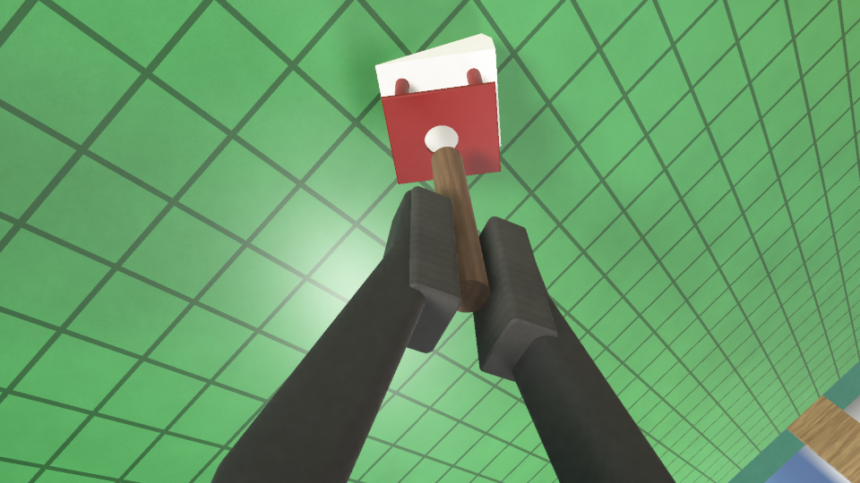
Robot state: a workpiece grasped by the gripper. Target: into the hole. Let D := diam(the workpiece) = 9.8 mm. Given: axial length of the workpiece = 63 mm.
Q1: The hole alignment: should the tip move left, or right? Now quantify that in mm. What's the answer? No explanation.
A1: 1 mm left

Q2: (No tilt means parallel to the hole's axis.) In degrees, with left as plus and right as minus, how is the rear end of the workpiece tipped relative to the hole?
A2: -2°

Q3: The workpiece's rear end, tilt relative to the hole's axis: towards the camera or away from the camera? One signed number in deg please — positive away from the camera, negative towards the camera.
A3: -1

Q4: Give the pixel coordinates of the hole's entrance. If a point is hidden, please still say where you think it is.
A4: [441, 141]

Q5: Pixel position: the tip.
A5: [446, 160]

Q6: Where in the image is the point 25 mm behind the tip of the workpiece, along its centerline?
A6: [453, 203]

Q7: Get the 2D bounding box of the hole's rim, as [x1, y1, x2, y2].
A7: [424, 125, 458, 156]

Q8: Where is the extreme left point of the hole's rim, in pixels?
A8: [424, 142]

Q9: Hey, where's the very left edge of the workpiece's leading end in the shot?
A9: [431, 162]

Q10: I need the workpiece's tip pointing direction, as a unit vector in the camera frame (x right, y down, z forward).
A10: [-0.05, -0.60, 0.80]

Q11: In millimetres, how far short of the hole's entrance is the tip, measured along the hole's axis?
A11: 15 mm

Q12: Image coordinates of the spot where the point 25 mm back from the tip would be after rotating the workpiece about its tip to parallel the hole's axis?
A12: [450, 205]

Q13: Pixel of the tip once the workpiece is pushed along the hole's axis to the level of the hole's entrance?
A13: [444, 138]
